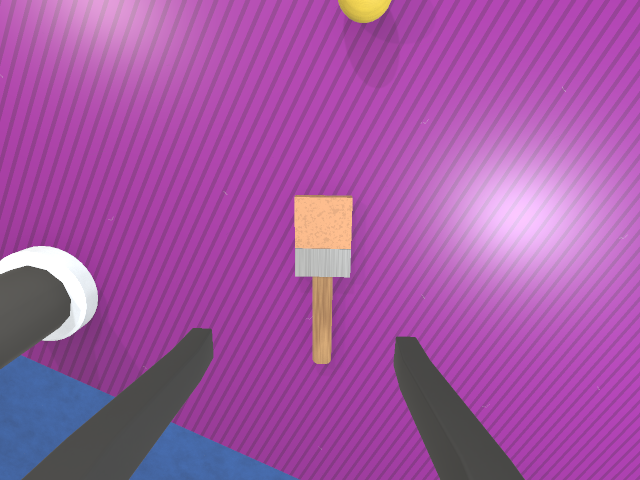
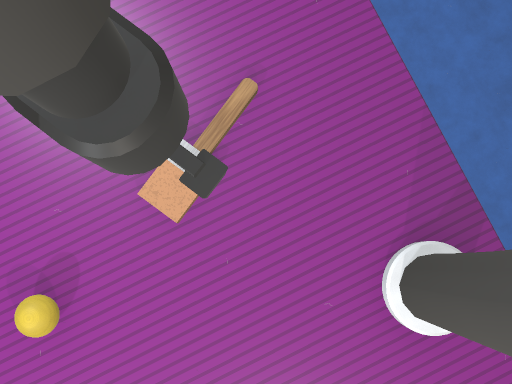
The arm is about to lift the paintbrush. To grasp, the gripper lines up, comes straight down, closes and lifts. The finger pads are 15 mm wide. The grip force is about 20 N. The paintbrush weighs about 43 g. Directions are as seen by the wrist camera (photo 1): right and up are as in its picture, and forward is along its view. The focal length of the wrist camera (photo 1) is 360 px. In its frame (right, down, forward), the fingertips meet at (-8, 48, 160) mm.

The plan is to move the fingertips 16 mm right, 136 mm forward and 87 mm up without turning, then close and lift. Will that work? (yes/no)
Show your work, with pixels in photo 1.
Open fingertips: (281, 190) and (379, 193)
Their height above the table: 16 mm
Way in: clear.
Between the pads: nothing. They close 4 mm short of it.
Answer: no
